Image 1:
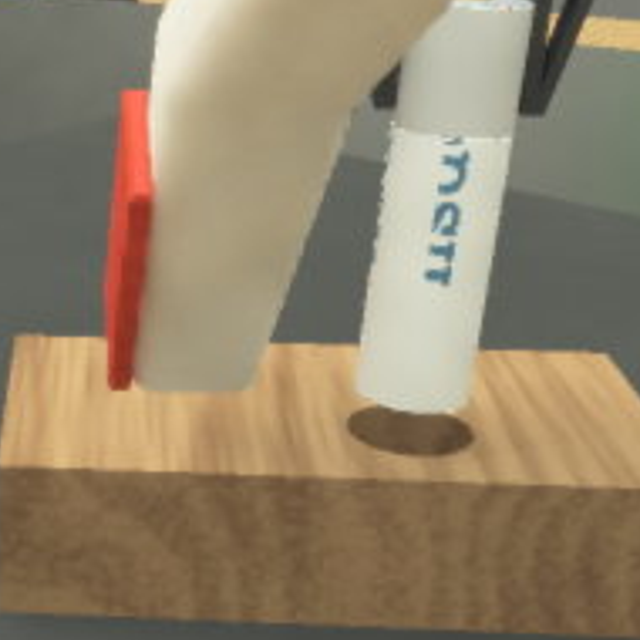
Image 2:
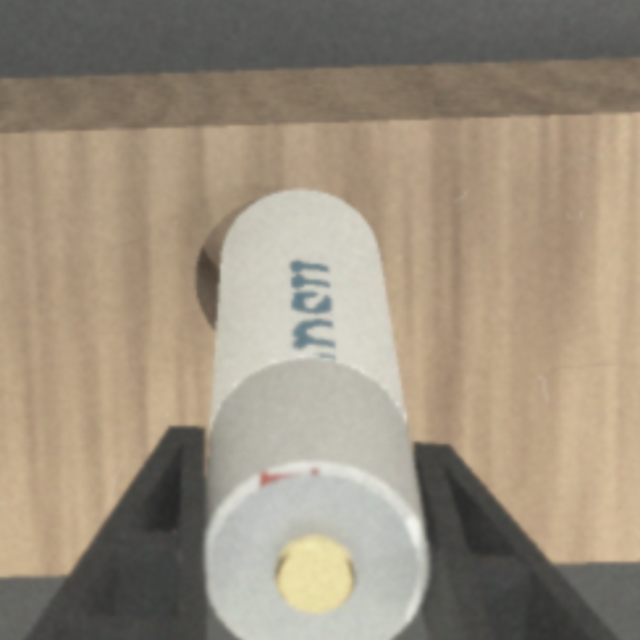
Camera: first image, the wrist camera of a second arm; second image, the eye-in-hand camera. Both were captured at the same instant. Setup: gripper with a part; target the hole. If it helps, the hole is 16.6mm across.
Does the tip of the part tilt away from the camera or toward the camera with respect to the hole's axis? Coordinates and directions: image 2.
Toward
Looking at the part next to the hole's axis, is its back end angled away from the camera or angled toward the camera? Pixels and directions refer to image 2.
Away
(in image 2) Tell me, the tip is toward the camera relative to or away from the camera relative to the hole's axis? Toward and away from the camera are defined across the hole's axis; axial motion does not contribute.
Toward
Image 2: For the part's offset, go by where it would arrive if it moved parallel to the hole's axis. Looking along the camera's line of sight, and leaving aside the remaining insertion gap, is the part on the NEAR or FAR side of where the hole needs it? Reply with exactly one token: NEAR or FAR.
NEAR
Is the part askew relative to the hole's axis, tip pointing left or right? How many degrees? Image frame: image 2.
2° right
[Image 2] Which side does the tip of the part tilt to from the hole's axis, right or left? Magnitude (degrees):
2° right
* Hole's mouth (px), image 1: (410, 429)
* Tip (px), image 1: (410, 395)
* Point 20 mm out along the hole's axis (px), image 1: (427, 287)
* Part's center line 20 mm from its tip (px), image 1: (433, 245)
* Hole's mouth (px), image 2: (282, 279)
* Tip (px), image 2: (300, 262)
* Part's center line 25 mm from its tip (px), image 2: (306, 388)
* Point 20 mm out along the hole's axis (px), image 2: (293, 364)
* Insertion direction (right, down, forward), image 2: [0.02, -0.19, 0.98]
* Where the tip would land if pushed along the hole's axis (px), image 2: (296, 238)
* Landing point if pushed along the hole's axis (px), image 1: (404, 442)
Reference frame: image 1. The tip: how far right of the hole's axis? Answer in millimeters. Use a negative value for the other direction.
0
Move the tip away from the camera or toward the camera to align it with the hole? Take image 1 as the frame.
Away
